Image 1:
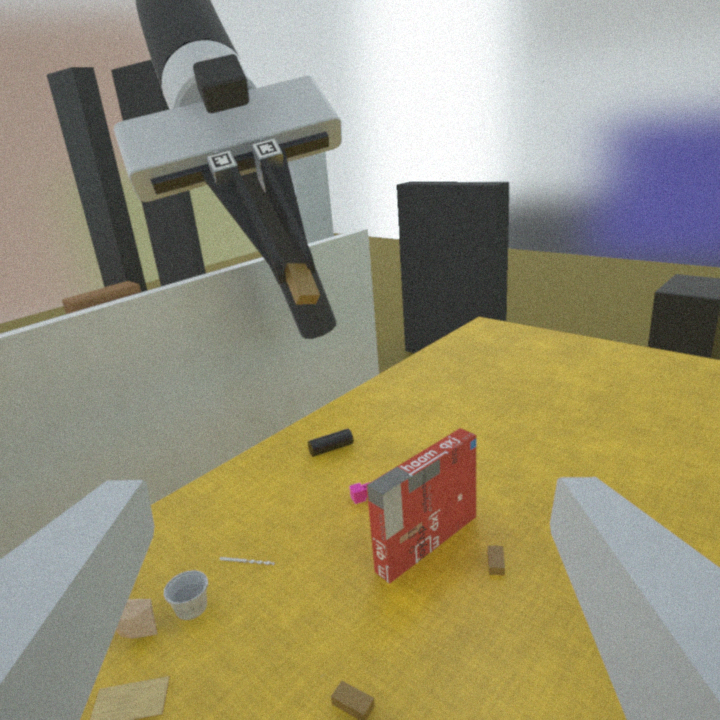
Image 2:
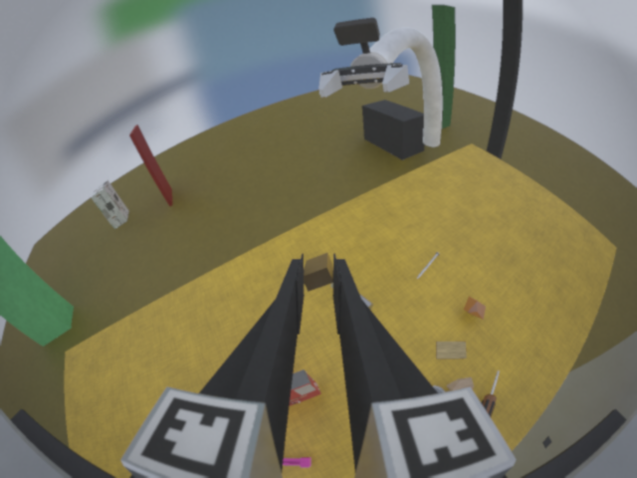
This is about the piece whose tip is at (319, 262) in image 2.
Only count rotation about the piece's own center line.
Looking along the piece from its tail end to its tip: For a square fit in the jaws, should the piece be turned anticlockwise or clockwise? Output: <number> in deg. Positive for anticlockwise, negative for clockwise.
-23

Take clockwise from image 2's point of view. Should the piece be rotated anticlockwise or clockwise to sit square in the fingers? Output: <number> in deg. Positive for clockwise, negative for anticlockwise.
23
